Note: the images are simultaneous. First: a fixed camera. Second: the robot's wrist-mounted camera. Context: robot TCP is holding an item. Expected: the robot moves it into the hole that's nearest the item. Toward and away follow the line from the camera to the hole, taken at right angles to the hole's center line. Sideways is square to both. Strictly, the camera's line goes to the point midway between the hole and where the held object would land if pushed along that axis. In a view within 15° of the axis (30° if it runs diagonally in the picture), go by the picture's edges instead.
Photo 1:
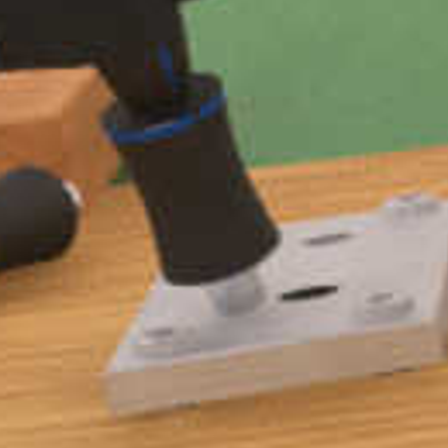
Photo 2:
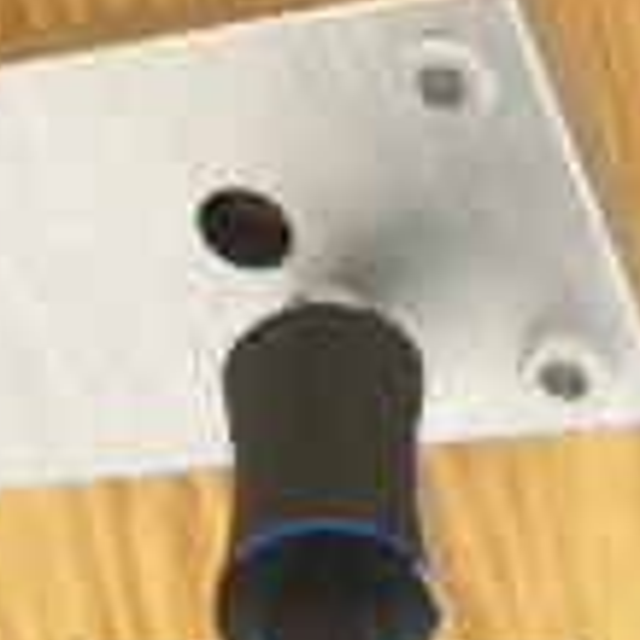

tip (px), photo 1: [240, 301]
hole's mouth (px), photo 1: [308, 293]
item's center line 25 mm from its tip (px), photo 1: [161, 104]
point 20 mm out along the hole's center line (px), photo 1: [279, 117]
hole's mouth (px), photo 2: [245, 229]
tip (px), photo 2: [323, 316]
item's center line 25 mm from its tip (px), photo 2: [326, 609]
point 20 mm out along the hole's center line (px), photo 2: [134, 429]
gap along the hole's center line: 0.09 cm
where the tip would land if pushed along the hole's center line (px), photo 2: [327, 308]
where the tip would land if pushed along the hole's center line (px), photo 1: [241, 309]
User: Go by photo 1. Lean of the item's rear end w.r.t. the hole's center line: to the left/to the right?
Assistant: left
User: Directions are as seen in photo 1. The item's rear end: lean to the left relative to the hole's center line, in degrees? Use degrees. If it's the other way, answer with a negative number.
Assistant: 10
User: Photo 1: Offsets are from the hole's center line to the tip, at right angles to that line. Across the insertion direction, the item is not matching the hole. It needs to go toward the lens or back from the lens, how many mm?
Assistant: Back from the lens, 2.4 mm.
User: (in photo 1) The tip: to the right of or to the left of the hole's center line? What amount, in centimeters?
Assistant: left, 0.71 cm
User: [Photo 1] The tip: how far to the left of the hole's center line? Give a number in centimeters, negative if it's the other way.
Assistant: 0.71
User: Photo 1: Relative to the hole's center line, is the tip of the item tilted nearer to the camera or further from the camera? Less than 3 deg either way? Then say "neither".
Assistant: further
